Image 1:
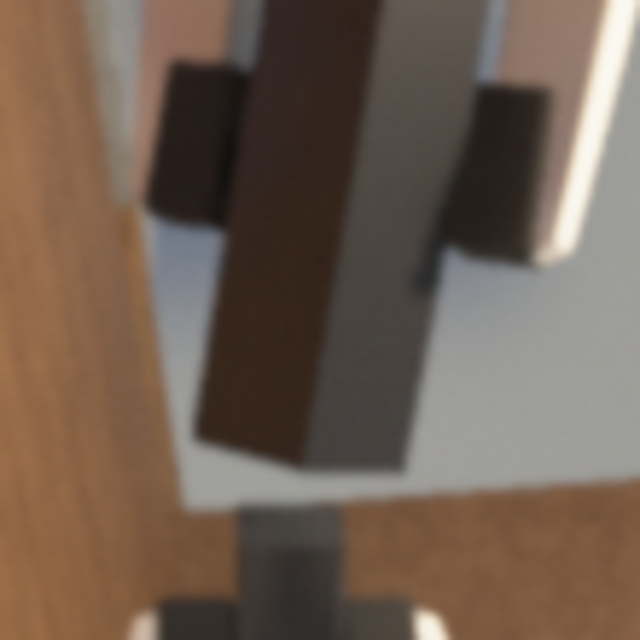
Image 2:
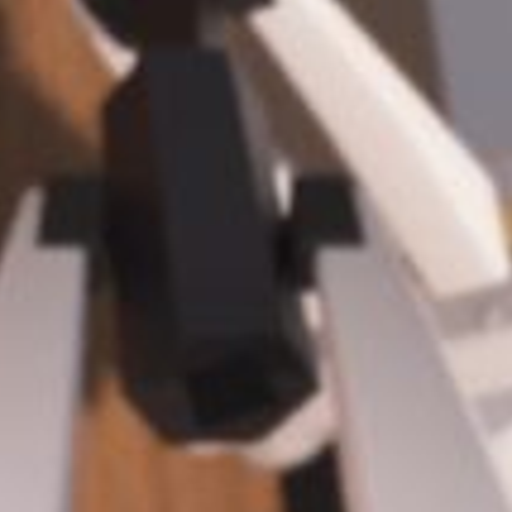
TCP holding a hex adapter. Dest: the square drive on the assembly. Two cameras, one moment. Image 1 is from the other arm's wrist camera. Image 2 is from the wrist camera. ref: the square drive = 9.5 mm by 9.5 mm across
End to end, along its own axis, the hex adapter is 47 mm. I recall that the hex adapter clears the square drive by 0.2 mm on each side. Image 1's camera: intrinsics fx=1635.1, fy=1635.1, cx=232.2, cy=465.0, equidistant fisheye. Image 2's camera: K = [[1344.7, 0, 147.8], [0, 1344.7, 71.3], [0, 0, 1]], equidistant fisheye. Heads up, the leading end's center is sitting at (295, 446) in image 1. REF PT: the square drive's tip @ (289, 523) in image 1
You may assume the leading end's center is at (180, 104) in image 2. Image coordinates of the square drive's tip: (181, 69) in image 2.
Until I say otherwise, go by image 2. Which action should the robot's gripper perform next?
Swing the hex adapter's rear end 5° to the left and 12° further from the camera, pivoting on its leading end. Move the hex adapter 1.3 mm further from the camera. Then slide it straight on.
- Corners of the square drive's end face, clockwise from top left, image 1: (236, 503), (340, 503), (346, 545), (236, 545)
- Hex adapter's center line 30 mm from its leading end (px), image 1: (354, 107)
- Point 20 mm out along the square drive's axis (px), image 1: (292, 306)
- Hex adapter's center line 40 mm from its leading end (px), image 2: (216, 344)
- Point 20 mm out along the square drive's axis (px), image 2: (183, 195)
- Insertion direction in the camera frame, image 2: [0.00, -0.77, 0.64]
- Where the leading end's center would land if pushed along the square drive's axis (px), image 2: (180, 63)
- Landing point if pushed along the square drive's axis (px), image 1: (294, 518)
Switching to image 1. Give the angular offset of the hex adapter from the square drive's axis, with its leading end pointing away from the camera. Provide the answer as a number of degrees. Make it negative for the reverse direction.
-9
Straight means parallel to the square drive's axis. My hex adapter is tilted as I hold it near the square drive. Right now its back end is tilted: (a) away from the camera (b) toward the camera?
a
